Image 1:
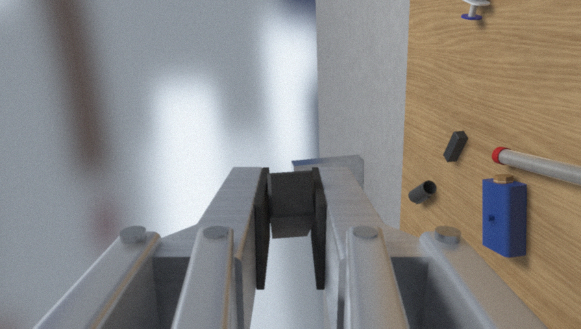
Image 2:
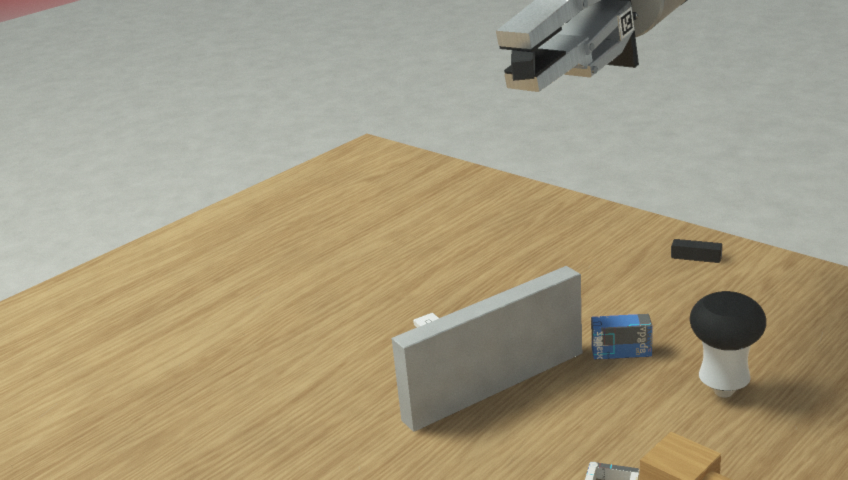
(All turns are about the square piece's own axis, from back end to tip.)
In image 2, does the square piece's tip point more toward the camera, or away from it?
Toward
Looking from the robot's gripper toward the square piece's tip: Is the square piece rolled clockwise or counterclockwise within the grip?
Counterclockwise
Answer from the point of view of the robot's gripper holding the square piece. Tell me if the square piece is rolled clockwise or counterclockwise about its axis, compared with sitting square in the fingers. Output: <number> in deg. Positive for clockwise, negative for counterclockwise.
-4.5
